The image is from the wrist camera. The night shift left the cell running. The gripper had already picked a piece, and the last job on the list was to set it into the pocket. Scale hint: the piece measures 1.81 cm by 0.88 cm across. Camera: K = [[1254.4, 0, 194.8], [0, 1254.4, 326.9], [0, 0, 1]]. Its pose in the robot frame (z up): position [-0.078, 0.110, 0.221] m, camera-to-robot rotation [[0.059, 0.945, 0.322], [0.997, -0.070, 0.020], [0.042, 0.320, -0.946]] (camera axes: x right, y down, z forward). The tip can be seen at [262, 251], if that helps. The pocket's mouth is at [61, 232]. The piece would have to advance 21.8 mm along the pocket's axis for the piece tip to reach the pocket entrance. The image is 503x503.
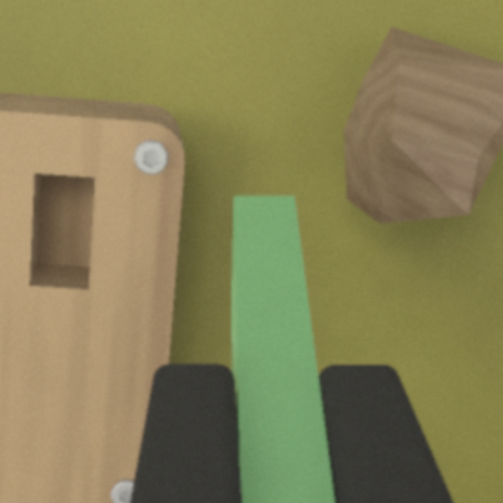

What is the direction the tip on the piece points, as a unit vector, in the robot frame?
[-0.17, 0.07, -0.98]
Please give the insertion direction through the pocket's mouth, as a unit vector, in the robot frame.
[0.00, 0.00, -1.00]
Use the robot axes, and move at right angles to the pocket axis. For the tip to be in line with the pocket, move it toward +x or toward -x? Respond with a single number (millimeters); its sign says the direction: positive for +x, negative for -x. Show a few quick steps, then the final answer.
Move to the right ≈ -31.1 mm, along [0.06, 1.00, 0.00]
Move toward the bottom of the picture ≈ 2.3 mm, along [1.00, -0.06, 0.00]
x: -31.1 × 0.06 + 2.3 × 1.0 = 0.4 mm
=> 0.4
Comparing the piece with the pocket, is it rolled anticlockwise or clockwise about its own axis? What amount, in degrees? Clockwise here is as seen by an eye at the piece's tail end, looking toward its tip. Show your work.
Across its tip, its midline runs from [232, 251] to [291, 252]
Matched to the pocket, that would run from [232, 249] to [291, 254]
So it's rolled about 5° anticlockwise
=> 5° anticlockwise
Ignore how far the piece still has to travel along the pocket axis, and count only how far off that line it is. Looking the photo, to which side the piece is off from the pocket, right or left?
Right
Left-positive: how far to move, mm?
31.1 mm
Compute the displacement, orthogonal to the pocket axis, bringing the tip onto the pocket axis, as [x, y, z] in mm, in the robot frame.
[0.4, -31.1, 0.0]
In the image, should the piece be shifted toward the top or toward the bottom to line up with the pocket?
Toward the bottom
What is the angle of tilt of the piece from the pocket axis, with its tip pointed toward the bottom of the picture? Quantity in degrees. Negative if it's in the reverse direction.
-10
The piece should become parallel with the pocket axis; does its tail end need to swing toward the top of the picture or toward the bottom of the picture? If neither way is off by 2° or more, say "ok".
Up
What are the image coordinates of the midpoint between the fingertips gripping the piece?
[273, 442]
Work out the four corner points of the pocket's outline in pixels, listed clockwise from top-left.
[34, 172], [95, 177], [88, 289], [29, 285]
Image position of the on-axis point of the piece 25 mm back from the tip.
[267, 333]
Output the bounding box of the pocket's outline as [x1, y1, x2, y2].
[29, 172, 95, 289]
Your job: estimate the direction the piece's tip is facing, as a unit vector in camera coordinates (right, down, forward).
[0.02, -0.48, 0.88]
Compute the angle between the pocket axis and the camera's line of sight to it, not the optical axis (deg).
15
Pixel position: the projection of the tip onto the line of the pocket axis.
[53, 268]
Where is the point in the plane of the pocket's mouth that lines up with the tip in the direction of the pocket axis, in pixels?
[250, 216]
